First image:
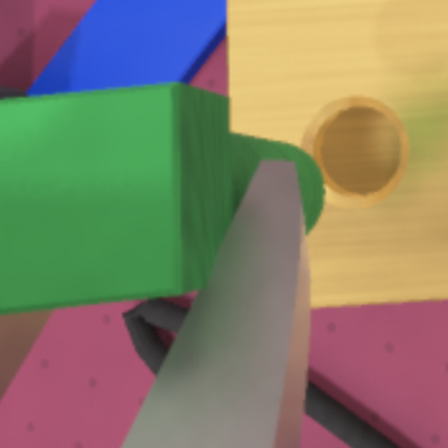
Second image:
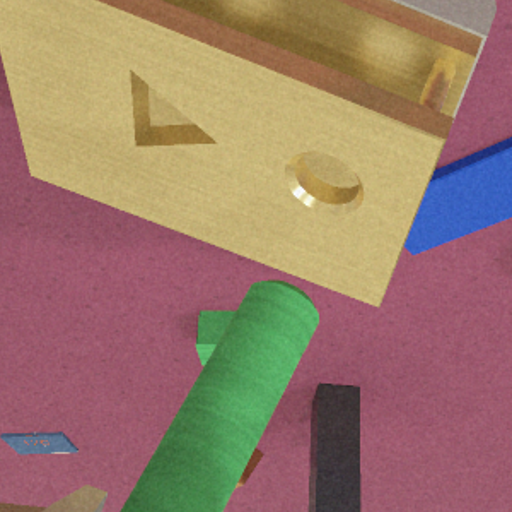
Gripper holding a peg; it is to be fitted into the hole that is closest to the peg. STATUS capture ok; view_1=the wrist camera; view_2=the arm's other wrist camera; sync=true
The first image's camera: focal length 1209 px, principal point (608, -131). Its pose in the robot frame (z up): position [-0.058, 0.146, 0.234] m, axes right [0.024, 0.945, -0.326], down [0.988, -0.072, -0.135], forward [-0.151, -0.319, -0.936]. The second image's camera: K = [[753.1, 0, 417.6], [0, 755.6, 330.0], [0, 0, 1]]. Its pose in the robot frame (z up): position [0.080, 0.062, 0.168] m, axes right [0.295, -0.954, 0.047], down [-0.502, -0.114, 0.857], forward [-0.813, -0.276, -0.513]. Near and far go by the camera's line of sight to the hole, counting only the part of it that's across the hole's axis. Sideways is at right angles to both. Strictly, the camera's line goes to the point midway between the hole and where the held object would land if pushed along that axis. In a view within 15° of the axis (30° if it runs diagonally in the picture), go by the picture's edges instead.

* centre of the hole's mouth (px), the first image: (354, 152)
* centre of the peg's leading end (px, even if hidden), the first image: (275, 195)
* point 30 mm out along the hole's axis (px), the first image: (305, 166)
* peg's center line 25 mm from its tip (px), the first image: (228, 196)
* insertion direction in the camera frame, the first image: [0.02, 0.16, 0.99]
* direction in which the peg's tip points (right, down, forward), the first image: [-0.05, 0.26, 0.97]
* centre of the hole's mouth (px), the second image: (324, 184)
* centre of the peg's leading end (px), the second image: (288, 297)
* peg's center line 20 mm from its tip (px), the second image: (240, 386)
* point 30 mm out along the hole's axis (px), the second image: (274, 289)
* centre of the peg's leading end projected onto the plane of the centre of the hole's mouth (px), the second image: (342, 179)
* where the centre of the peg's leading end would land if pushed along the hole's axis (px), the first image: (333, 175)
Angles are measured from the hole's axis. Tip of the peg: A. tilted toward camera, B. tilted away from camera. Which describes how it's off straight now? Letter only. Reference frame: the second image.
A
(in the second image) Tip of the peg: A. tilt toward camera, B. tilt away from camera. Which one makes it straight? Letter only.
B
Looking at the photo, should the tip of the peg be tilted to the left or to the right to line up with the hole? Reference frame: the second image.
To the left.
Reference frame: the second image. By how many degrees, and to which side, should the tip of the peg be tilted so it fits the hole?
3.4° to the left
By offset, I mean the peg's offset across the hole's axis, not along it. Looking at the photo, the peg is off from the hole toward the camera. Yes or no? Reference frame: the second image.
Yes
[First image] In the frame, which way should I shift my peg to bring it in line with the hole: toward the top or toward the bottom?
top
